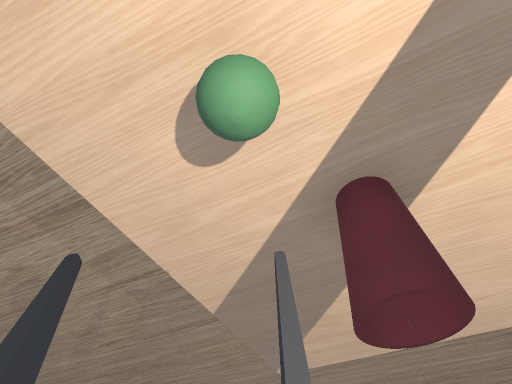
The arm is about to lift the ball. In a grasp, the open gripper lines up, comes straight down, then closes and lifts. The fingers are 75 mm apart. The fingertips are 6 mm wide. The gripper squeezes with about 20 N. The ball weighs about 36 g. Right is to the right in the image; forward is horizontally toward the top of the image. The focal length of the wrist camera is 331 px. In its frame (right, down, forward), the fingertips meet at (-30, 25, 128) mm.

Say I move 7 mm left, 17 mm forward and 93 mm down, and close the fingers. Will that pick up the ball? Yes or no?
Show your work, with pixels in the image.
Open fingertips: (122, 108) and (254, 107)
Their height above the table: 31 mm
Way in: a finger hits the ball at (254, 119).
Answer: No
